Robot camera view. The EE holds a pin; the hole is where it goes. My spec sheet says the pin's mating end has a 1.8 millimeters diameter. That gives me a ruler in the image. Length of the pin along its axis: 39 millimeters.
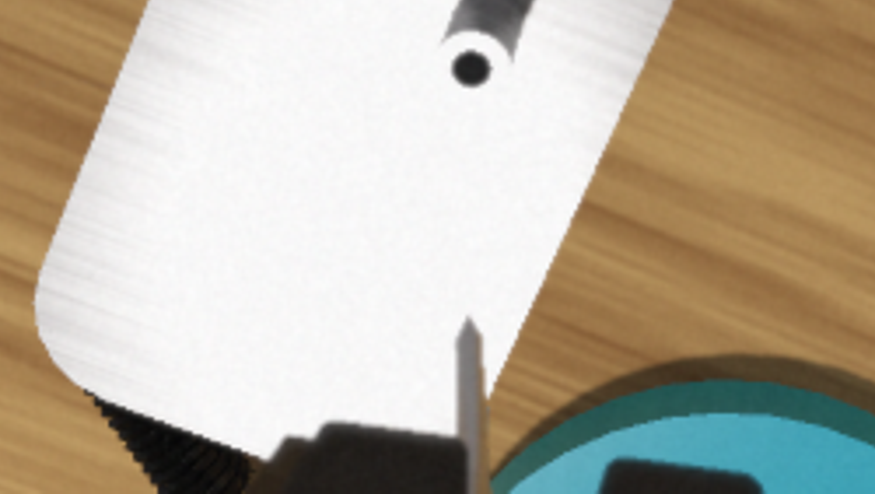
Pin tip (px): [468, 315]
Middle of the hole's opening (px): [471, 69]
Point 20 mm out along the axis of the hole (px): [423, 209]
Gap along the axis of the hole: 26 mm
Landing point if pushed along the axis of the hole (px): [521, 112]
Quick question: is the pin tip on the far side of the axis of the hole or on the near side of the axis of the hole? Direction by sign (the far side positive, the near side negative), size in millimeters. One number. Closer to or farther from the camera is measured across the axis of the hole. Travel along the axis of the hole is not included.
2
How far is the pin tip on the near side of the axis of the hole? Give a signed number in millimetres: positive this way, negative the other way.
-2
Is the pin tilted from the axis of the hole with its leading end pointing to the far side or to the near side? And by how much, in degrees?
3° to the far side
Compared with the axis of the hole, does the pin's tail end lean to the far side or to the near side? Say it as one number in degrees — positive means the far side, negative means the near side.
-3
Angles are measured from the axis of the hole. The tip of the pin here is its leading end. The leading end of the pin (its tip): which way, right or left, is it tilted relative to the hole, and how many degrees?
Left, 9°
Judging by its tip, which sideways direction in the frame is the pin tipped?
Left
